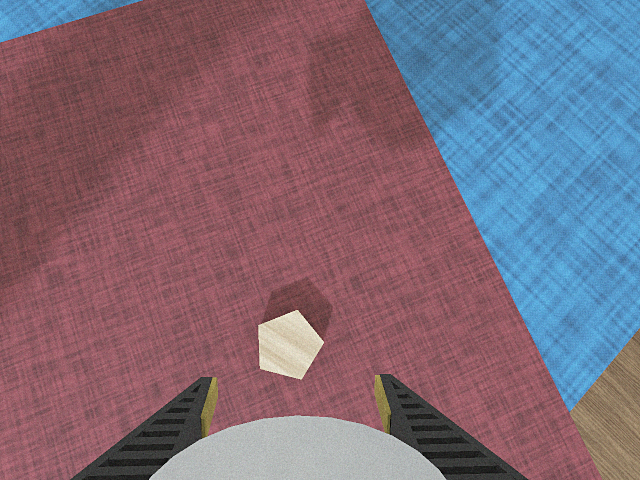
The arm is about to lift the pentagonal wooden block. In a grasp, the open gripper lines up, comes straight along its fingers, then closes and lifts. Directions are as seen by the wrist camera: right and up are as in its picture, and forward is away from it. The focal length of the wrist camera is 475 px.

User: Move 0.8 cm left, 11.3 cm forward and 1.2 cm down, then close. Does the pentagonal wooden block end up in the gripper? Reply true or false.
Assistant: true

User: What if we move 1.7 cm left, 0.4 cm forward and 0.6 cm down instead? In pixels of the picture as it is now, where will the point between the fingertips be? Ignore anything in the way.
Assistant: [251, 397]

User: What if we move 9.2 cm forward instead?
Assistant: [304, 334]
